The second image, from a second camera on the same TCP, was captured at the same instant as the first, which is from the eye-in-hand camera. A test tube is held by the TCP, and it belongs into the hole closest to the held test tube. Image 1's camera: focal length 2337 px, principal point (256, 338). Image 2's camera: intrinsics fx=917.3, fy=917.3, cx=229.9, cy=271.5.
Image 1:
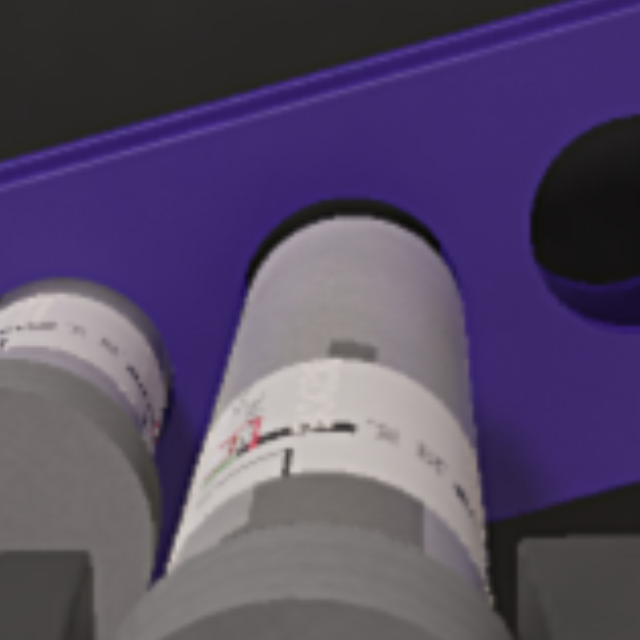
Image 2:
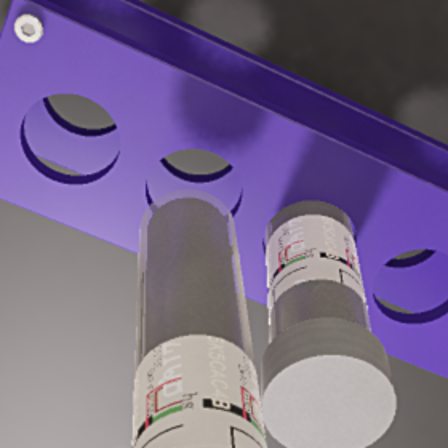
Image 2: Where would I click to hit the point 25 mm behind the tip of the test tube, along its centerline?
(190, 288)

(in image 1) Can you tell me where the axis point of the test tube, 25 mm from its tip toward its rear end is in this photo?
(348, 388)

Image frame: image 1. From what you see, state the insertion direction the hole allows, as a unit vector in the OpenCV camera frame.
[0.01, -0.19, 0.98]

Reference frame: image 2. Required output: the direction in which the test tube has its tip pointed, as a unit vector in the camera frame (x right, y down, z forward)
[-0.07, -0.54, 0.84]

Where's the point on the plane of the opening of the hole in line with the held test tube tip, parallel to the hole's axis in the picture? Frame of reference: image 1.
(350, 295)

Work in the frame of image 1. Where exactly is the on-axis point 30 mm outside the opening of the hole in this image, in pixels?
(358, 360)

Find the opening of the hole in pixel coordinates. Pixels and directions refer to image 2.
(193, 192)

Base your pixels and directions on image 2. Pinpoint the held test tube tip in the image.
(187, 229)

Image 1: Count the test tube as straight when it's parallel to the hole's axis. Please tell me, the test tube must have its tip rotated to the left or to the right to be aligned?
To the left.

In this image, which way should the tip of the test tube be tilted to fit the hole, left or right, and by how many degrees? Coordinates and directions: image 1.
Left, 3 degrees

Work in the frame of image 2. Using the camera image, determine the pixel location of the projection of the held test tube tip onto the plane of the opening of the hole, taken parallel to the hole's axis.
(190, 196)

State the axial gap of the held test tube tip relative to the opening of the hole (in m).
0.0164

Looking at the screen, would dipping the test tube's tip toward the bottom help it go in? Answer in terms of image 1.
Yes

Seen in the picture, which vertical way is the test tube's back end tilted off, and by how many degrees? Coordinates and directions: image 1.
Down, 4°

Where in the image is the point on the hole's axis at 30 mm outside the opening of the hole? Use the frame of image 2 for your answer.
(187, 257)

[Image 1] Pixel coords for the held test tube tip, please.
(354, 322)

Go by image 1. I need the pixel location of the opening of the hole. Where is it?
(350, 306)

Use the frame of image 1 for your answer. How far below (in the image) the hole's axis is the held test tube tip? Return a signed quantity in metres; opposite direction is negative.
-0.0013

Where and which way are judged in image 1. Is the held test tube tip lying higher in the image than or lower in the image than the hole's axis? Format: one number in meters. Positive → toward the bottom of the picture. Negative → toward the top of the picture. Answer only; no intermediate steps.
-0.0013

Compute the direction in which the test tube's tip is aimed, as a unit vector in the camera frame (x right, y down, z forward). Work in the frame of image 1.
[0.06, -0.25, 0.97]

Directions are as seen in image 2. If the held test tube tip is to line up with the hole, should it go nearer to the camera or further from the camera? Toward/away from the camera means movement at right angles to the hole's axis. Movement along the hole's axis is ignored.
Nearer

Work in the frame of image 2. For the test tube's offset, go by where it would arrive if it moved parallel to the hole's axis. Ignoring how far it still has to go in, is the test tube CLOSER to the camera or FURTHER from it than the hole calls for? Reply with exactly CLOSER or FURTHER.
FURTHER

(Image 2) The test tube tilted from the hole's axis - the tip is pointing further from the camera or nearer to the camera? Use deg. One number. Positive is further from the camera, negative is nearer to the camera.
1
